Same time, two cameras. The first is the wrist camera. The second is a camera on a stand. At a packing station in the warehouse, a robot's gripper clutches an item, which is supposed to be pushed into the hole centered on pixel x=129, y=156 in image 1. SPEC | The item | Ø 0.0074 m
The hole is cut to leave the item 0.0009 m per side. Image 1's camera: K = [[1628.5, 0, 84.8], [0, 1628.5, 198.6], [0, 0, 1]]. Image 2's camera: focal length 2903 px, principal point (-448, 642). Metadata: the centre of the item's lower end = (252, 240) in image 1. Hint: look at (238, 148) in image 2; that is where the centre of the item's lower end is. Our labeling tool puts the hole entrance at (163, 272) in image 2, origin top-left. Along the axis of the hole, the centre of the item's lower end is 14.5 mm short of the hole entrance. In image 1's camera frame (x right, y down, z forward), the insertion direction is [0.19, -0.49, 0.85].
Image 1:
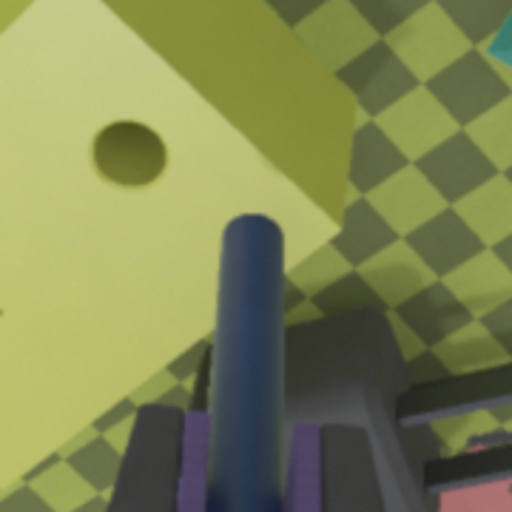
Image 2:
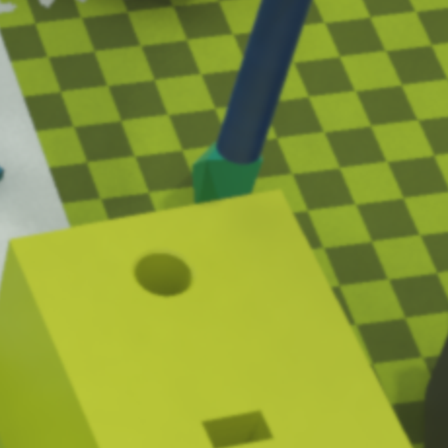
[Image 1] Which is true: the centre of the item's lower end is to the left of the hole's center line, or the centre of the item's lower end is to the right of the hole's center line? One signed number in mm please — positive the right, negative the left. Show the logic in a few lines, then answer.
Tip at (252, 240), hole at (129, 156)
Gap along the axis ≈ 14.5 mm
Pushed straight in, it lands at (265, 180)
Its miss has a component of 137.7 px to the right
Scale that way ≈ 8.15 px/mm
Offset = 137.7 / 8.15 = 16.9 mm
Answer: 16.9
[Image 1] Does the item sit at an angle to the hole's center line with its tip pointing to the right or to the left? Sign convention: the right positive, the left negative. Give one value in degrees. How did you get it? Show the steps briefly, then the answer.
Tip at (252, 240)
30 mm back along its center line: (246, 396)
If it were straight, that would be at (220, 393)
The difference has a component of 25.8 px to the right
At about 10.16 px/mm, that's 25.8 / 10.16 = 2.5 mm
Its rear end leans asin(2.5 / 30) = 5° that way, so its tip points to the left
Answer: -5
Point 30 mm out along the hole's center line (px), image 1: (81, 284)
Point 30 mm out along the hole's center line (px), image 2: (199, 141)
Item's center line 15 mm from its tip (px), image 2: (262, 76)
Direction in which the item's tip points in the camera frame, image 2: [-0.05, 0.61, 0.79]
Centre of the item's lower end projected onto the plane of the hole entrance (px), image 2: (220, 210)
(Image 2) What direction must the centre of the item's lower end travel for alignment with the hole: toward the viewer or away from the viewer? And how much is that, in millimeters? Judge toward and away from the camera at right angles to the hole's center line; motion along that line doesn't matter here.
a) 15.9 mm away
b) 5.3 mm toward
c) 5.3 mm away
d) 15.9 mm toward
d
